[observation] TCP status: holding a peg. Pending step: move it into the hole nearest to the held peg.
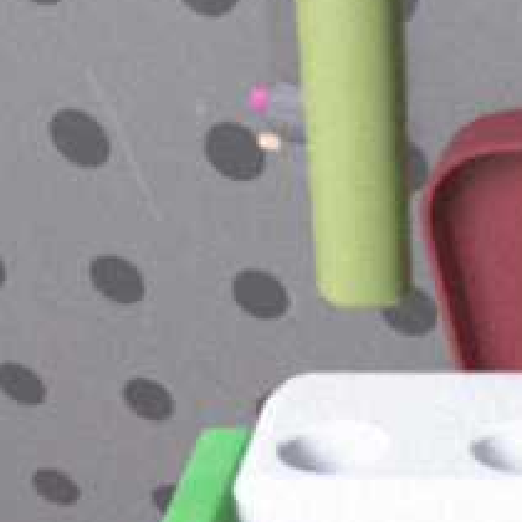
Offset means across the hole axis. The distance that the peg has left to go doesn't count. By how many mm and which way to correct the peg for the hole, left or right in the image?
4.4 mm left
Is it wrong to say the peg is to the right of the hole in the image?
No
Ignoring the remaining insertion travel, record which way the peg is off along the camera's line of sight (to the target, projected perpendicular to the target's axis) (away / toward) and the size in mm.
Toward, 2.2 mm
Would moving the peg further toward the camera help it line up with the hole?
No
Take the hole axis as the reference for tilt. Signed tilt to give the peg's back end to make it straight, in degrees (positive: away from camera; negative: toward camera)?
+2°
